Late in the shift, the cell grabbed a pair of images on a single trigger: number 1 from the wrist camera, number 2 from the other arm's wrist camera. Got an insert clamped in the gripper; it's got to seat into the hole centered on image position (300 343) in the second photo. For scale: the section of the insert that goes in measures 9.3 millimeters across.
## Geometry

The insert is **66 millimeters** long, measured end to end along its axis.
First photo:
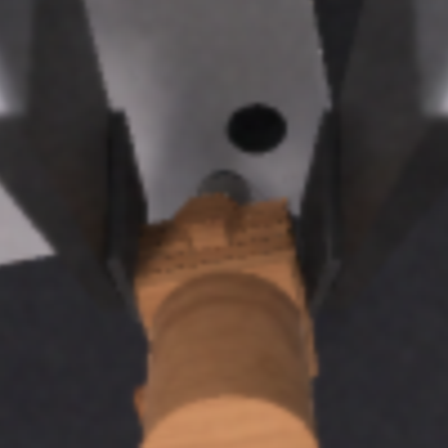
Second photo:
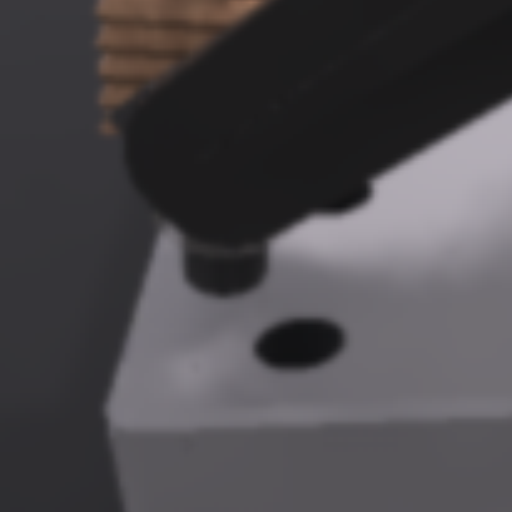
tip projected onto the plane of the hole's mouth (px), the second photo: (230, 309)
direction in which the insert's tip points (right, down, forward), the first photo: [-0.01, -0.65, 0.76]
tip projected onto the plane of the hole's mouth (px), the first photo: (224, 177)
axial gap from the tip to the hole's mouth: 4.7 mm
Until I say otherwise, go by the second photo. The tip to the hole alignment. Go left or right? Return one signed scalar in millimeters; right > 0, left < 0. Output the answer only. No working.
6.8
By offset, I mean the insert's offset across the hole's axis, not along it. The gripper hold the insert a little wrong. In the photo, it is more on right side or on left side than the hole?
Left side
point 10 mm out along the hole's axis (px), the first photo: (258, 163)
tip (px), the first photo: (224, 193)
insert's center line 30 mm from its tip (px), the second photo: (220, 39)
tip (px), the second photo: (225, 273)
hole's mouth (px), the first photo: (256, 129)
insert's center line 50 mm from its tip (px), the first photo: (228, 379)
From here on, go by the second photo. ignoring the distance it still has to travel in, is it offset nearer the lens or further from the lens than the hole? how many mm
further from the lens, 9.0 mm
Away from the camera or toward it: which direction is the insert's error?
Away from the camera.
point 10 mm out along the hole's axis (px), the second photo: (288, 266)
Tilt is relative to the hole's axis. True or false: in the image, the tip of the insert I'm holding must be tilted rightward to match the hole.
True
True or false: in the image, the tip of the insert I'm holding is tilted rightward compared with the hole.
False
